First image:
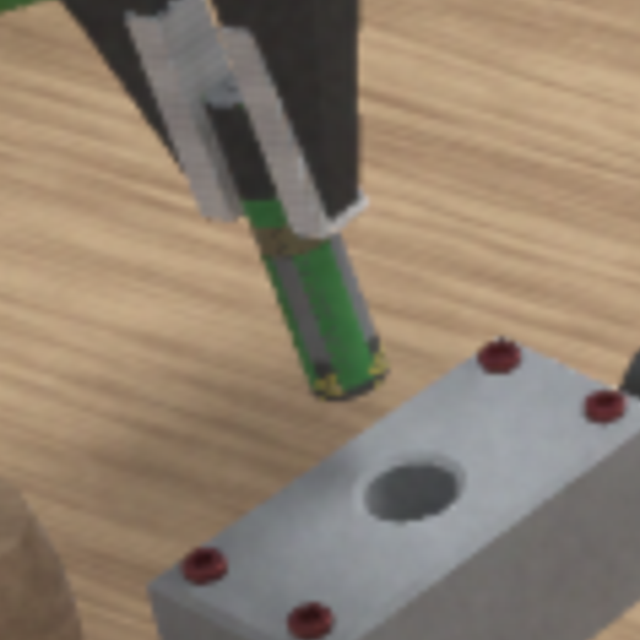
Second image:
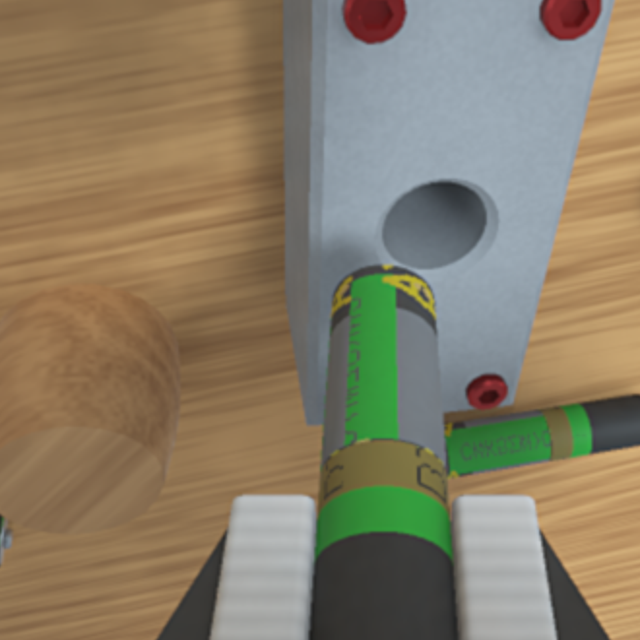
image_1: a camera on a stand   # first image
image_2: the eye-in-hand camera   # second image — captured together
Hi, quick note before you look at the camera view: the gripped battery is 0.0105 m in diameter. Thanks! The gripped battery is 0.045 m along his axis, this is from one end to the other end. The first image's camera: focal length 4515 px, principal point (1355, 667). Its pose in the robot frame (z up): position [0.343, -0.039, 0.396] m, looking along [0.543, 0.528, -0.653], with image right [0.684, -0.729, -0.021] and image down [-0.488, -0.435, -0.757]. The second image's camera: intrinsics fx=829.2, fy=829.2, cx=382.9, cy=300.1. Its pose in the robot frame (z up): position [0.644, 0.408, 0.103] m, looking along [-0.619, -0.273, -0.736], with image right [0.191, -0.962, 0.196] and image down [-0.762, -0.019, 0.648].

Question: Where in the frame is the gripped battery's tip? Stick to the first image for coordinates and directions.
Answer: (351, 382)
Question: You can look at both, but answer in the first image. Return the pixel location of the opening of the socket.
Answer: (409, 486)
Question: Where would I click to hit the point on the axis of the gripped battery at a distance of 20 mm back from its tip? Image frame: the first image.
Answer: (302, 250)
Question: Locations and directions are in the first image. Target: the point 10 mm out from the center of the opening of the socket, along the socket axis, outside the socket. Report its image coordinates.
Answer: (397, 426)
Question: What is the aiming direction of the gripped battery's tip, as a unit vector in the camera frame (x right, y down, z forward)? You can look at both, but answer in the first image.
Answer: [0.19, 0.81, 0.56]
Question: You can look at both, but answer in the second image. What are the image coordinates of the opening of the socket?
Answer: (437, 232)
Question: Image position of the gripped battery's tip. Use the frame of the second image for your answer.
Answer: (383, 301)
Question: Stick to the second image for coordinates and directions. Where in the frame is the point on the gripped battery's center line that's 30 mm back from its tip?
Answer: (383, 565)
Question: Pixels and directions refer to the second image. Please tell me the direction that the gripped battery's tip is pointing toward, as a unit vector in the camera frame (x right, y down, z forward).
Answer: [0.00, -0.66, 0.75]
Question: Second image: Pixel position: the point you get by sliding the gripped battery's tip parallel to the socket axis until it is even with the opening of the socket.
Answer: (361, 229)
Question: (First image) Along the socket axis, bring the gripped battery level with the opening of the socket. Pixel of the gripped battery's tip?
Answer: (367, 458)
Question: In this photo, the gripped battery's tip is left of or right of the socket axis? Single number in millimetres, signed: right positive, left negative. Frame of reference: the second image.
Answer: -8.1
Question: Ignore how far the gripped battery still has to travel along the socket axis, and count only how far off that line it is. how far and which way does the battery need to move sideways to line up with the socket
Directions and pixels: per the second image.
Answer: 8.1 mm right
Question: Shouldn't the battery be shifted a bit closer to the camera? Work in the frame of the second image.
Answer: No
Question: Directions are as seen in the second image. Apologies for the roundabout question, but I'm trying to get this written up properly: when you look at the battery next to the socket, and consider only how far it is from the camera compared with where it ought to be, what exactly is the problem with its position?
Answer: It's too close to the camera
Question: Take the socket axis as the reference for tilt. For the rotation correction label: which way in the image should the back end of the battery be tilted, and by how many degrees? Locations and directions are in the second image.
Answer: Right, 11°
